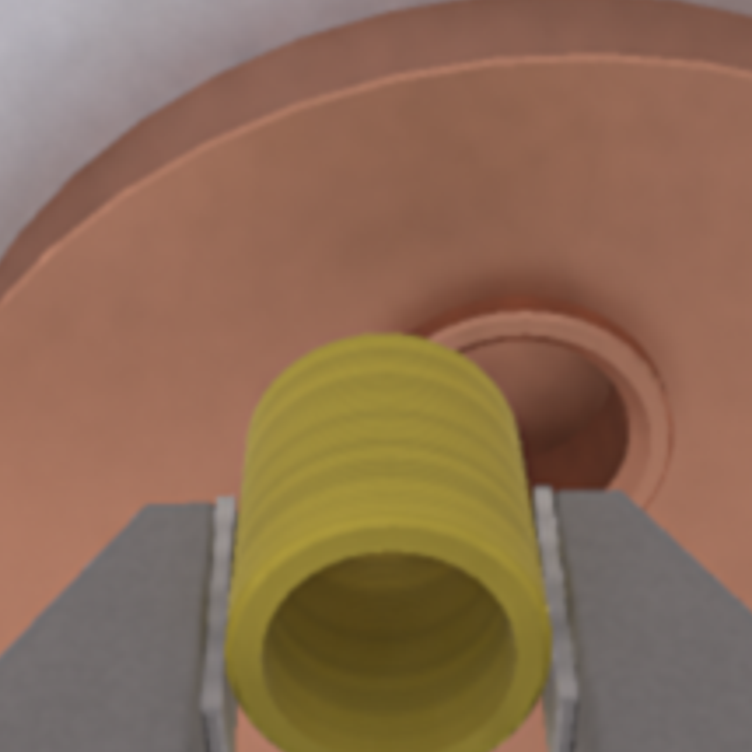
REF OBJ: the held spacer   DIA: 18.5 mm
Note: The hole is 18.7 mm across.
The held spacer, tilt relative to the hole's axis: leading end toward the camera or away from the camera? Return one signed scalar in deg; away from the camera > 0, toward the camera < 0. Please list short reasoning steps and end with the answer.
If it were straight, the held spacer would be seen about 36° from end-on
It's seen about 31° from end-on
Its rear end leans 36 - 31 = 5° toward the camera, so its leading end points away from the camera
Answer: +5
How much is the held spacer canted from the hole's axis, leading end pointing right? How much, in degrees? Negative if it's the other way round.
0
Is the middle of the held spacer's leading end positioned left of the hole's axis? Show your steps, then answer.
Leading end at (382, 455), hole at (516, 449)
Gap along the axis ≈ 17.0 mm
Pushed straight in, it lands at (378, 324)
Its miss has a component of 125.8 px left
Scale that way ≈ 12.75 px/mm
Offset = 125.8 / 12.75 = 9.9 mm
Answer: Yes
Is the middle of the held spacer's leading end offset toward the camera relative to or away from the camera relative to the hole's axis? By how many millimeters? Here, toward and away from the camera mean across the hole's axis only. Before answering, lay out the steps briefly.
Leading end at (382, 455), hole at (516, 449)
Gap along the axis ≈ 17.0 mm
Pushed straight in, it lands at (378, 324)
Its miss has a component of 137.8 px toward the camera
Scale that way ≈ 10.65 px/mm
Offset = 137.8 / 10.65 = 12.9 mm
Answer: Toward, 12.9 mm
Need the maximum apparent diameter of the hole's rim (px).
233 px
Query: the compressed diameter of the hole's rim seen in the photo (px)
189 px
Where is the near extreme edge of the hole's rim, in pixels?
(509, 351)
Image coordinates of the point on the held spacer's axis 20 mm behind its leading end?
(388, 639)
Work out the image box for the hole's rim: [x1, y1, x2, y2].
[401, 351, 632, 541]
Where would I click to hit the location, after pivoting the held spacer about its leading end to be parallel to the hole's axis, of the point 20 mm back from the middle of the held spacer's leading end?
(388, 663)
